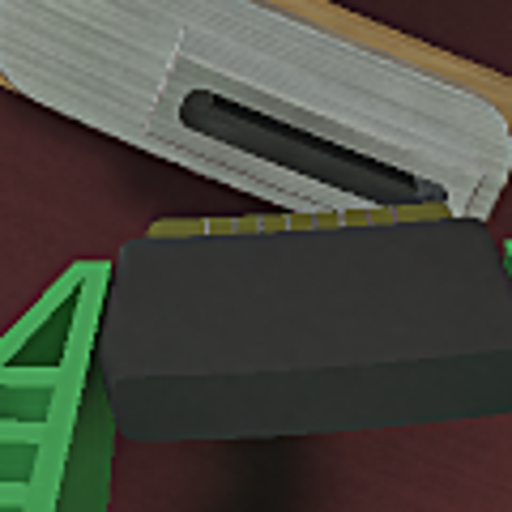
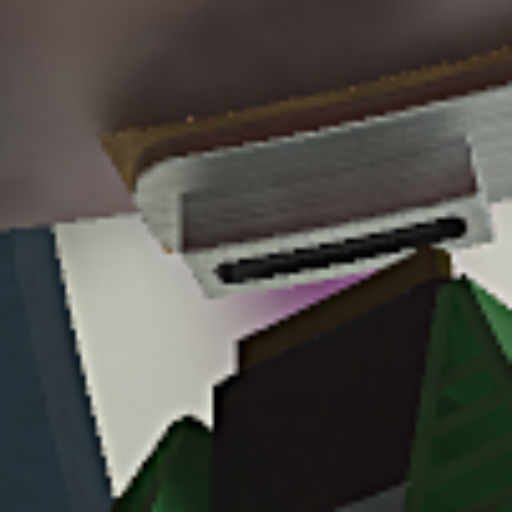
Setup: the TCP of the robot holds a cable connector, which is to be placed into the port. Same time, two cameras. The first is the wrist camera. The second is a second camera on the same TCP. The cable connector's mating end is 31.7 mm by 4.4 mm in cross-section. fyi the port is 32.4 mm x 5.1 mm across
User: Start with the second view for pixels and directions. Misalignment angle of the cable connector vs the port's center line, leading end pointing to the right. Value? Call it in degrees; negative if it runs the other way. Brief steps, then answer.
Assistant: Leading end at [339, 302]
20 mm back along its center line: [348, 439]
If it were straight, that would be at [356, 438]
The difference has a component of 8.2 px to the left
At about 9.55 px/mm, that's 8.2 / 9.55 = 0.9 mm
Its back end leans asin(0.9 / 20) = 3° that way, so its leading end points to the right
Answer: 3

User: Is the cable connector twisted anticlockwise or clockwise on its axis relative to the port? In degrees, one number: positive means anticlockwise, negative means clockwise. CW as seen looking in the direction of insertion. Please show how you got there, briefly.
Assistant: Across its leading end, its midline runs from [242, 349] to [444, 247]
Matched to the port, that would run from [209, 321] to [472, 277]
So it's rolled about 27° anticlockwise
Answer: 27

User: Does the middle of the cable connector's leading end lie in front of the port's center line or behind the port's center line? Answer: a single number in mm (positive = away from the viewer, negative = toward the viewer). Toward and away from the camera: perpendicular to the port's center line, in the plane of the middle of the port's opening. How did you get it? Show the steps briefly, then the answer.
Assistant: The second view: leading end at [339, 302], port at [340, 252]
The first view: leading end at [301, 231], port at [315, 157]
Let g be the gap along the axis, d the offset away from the second view's camera, and s the offset to the right in the second view
s ≈ -0.8 mm
In the second view it looks 6.3 mm out along the axis: 0.78 g + 0.62 d = 6.3
In the first view it looks 7.6 mm out along the axis: 0.37 g - 0.7 d - 0.6 s = 7.6
Solving: g = 11.4 mm, d = -4.2 mm
Answer: -4.2
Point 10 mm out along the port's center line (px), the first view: [318, 193]
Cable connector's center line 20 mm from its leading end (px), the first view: [314, 331]
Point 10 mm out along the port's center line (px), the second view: [347, 312]
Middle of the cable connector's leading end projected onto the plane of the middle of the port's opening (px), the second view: [331, 234]
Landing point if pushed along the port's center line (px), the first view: [299, 188]

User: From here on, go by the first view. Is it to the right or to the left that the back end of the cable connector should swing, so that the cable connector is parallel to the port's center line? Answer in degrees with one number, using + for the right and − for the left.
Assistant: -2

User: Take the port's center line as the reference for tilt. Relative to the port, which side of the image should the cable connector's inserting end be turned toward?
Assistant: Right
